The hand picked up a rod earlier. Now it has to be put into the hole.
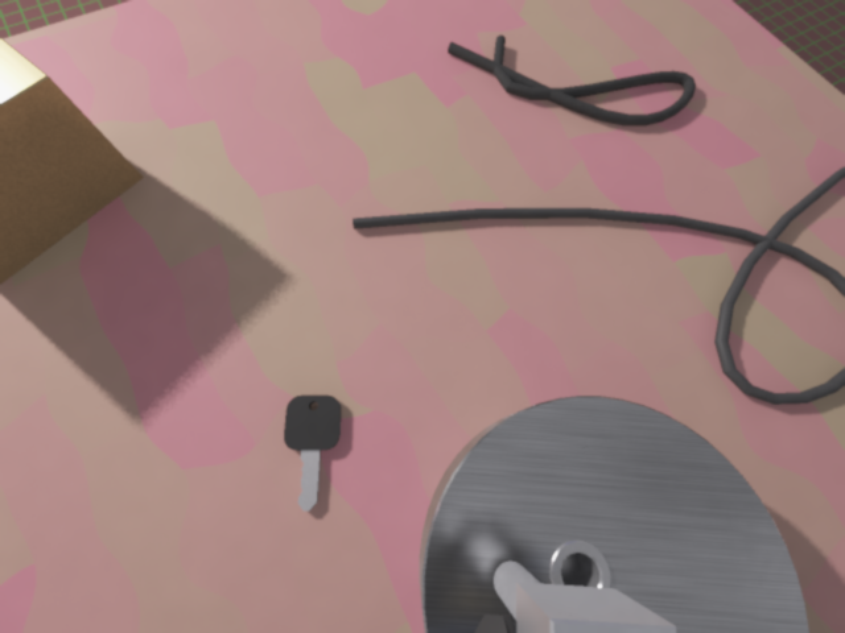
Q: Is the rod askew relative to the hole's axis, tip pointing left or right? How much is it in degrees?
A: Left, 0.7°
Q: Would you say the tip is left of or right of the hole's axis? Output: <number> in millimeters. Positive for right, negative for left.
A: -23.8
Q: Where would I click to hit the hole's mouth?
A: (581, 575)
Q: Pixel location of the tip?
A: (511, 581)
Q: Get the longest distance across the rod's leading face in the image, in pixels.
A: 41 px
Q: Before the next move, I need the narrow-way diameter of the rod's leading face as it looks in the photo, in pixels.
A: 35 px
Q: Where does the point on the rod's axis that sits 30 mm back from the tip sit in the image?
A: (545, 619)
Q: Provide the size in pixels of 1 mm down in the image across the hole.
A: 3.5
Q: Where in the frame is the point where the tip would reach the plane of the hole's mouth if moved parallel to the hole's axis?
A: (509, 579)
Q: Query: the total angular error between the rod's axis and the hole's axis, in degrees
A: 0.7°
